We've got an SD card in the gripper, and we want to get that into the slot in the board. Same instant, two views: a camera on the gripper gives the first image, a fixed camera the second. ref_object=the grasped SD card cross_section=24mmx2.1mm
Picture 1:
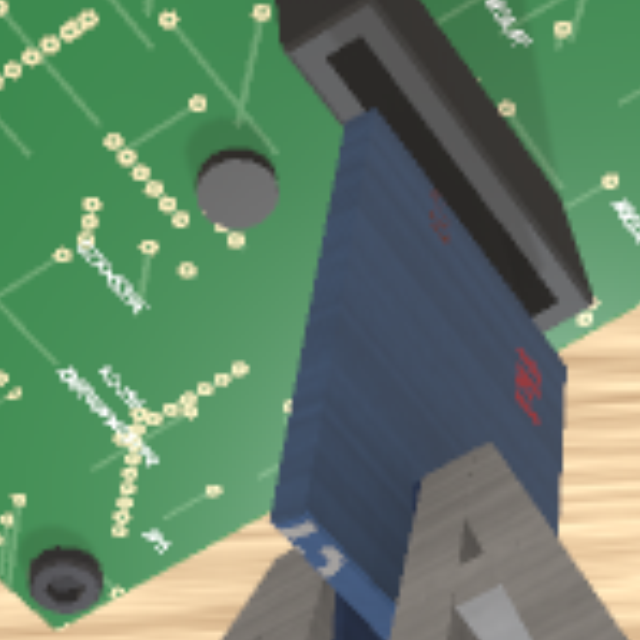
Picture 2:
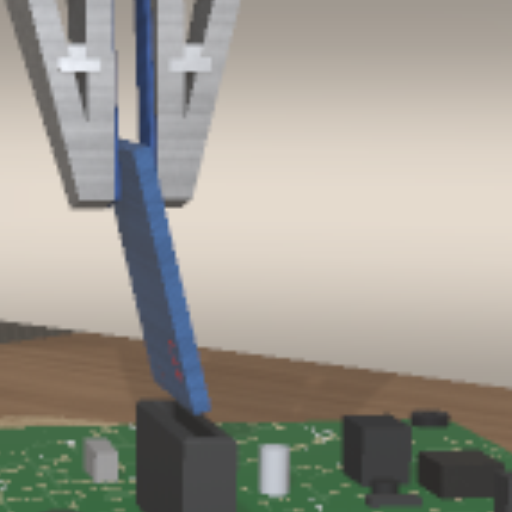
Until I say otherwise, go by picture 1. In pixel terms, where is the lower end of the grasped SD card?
x=462, y=247
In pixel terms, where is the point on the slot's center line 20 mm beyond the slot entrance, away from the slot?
x=494, y=376
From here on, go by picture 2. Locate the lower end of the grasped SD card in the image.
x=181, y=396
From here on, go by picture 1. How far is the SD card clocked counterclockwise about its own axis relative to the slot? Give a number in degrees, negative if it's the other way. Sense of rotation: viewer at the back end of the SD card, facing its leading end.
0
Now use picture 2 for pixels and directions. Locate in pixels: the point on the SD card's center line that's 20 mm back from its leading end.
x=145, y=238
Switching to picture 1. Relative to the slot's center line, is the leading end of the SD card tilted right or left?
Right
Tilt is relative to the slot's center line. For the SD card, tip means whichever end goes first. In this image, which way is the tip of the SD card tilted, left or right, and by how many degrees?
Right, 13 degrees
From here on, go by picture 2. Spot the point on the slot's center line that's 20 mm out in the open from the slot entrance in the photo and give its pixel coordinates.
x=186, y=257
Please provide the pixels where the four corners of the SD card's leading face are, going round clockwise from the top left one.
x=154, y=382, x=169, y=378, x=211, y=411, x=194, y=415
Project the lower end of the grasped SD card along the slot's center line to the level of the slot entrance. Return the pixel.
x=181, y=422
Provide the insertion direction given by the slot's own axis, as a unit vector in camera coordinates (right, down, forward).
[0.00, 0.99, 0.13]
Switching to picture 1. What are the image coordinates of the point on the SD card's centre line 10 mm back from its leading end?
x=449, y=357
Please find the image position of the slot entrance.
x=448, y=185
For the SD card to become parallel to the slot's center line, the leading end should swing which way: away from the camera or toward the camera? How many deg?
Away, 5 deg
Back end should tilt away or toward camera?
toward
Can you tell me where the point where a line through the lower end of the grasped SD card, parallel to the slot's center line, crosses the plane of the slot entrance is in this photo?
x=455, y=220
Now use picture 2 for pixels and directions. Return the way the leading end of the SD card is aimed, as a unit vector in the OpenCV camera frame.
[0.24, 0.96, 0.15]
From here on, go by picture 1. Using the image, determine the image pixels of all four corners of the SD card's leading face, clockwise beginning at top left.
x=345, y=118, x=375, y=105, x=566, y=363, x=539, y=373
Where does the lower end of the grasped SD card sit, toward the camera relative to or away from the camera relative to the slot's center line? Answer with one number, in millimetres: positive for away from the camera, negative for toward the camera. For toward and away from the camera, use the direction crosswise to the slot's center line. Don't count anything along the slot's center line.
3
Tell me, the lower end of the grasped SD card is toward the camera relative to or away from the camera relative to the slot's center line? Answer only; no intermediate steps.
Away
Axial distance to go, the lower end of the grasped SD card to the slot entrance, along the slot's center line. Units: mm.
3 mm
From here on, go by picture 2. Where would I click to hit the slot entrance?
x=184, y=418
